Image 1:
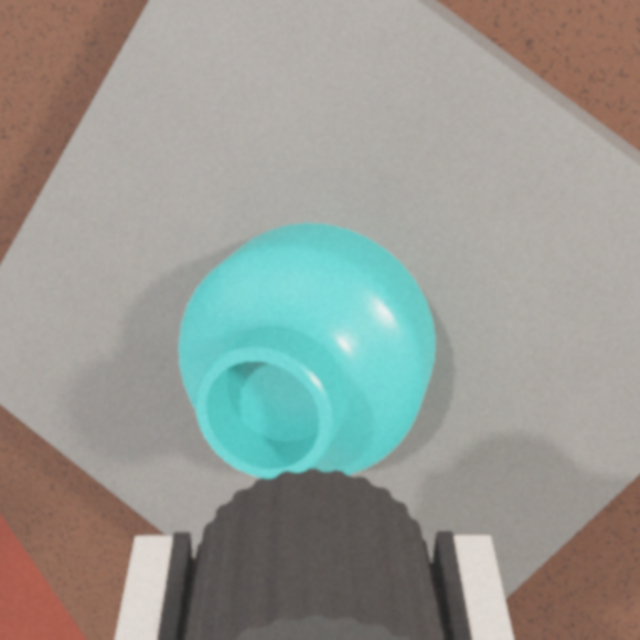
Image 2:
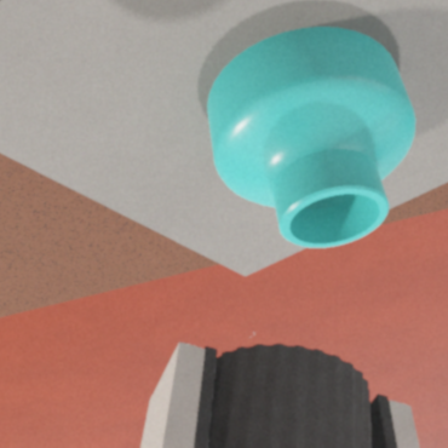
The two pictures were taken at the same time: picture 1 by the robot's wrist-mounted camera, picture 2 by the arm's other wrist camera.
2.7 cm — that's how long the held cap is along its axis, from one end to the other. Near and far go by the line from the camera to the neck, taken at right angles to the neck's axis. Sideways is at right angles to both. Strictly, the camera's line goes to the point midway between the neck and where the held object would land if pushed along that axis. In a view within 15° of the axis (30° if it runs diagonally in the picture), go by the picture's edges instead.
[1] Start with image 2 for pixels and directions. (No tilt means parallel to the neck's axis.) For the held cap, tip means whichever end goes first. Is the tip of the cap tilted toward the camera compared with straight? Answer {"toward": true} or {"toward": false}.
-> {"toward": false}
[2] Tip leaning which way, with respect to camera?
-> Away from the camera.
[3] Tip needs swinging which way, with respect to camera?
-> Toward the camera.
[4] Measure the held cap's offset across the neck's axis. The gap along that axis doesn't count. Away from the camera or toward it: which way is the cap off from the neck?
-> toward
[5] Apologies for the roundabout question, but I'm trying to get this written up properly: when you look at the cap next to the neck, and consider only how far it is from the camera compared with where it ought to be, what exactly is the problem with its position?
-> It's too close to the camera
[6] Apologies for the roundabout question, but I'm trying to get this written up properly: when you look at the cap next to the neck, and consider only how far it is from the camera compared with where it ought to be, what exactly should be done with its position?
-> Move it farther from the camera
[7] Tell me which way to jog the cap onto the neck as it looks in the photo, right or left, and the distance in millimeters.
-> Right, 18.9 millimeters
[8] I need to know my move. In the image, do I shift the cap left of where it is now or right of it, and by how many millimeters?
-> Right of it, 18.9 mm
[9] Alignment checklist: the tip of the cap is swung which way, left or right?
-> right
